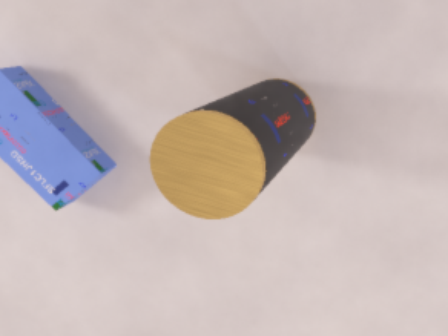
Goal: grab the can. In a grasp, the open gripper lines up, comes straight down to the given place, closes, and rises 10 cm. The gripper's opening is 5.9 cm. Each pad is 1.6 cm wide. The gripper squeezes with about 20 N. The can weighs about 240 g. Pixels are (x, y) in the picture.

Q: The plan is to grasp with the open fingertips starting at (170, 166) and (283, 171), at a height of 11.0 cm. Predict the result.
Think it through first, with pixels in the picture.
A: Way in: clear.
The fingers overlap it by 2.4 cm from their tips.
Width at the pads: 5.2 cm
Once gripped, the pads press on it head-on.
Weight: about 240 g
Center of mass: (250, 136), 0.8 cm horizontally from the middle of where it's gripped
The pads can hold that.
Answer: It's held firmly, and lifts cleanly.
